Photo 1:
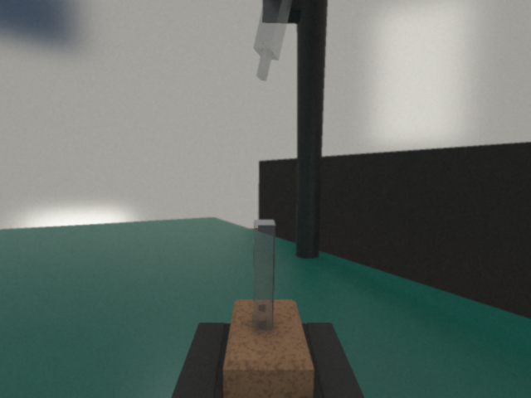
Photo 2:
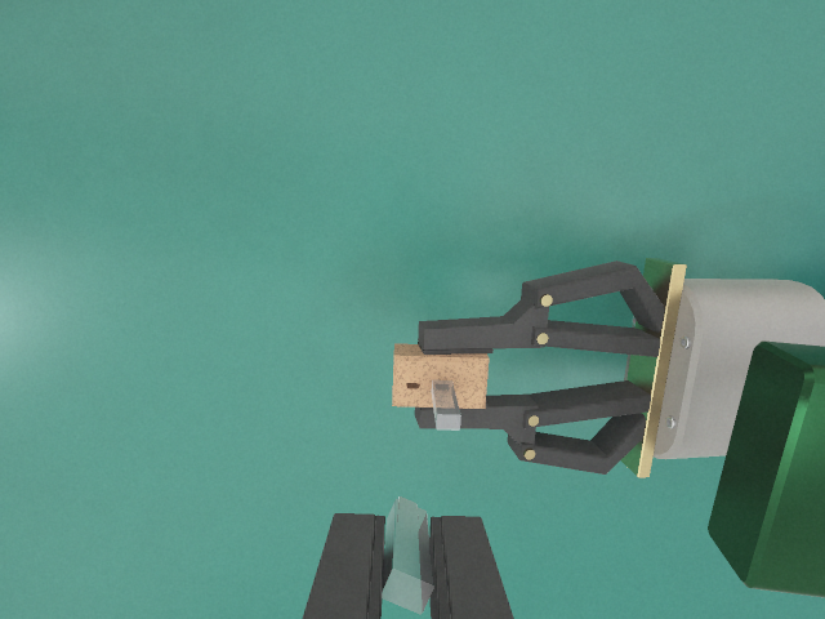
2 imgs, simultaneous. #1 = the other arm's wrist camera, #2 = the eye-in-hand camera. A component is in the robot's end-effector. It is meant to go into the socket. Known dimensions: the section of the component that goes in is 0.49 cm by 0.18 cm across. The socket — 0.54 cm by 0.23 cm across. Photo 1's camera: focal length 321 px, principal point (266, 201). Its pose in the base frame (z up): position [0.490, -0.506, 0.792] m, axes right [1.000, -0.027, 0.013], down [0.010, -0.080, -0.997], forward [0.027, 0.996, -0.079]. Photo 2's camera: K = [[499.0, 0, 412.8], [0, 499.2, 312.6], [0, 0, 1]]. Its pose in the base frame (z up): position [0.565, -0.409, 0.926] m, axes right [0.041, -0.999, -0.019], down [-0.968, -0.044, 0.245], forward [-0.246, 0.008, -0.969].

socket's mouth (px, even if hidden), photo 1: (262, 307)
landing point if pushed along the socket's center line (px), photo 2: (405, 389)
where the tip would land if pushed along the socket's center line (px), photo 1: (258, 304)
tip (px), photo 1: (261, 78)
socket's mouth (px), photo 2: (413, 386)
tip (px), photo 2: (406, 502)
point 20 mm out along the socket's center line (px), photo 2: (414, 409)
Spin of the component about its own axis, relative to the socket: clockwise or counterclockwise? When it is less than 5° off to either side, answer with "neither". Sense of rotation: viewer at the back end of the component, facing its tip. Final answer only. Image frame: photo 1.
clockwise
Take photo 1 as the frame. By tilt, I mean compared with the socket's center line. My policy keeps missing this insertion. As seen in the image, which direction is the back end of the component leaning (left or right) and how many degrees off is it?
Right, 12.2 degrees
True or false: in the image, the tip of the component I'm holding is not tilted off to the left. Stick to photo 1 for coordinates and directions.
False
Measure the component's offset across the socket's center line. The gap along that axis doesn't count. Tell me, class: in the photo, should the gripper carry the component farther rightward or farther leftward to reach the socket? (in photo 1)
It should carry it farther rightward.
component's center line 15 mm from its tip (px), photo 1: (272, 26)
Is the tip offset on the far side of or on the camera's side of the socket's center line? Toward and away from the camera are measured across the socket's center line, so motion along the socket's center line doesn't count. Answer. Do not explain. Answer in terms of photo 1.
far side
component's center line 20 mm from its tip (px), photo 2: (407, 544)
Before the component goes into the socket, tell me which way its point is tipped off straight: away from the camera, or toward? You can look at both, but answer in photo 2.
Away
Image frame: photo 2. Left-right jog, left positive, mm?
-3 mm
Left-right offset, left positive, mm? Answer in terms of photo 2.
3 mm
